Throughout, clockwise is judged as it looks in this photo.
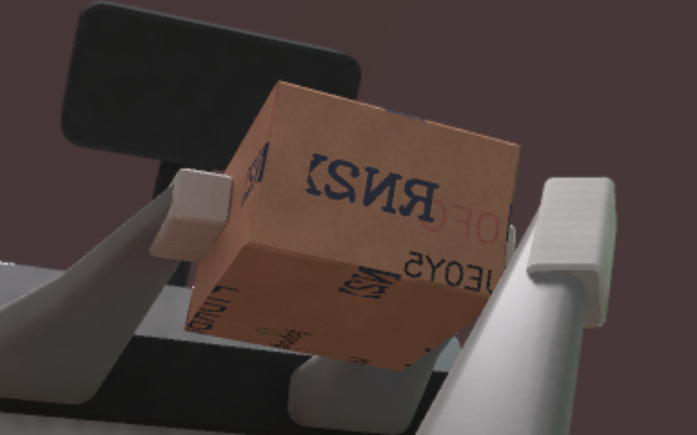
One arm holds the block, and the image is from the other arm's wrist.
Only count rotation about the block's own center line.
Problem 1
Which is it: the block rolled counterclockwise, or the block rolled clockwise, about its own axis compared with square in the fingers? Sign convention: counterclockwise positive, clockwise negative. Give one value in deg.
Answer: -4.3

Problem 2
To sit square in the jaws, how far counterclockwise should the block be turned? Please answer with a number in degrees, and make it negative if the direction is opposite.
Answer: +4.3

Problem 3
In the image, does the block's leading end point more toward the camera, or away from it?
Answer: Toward
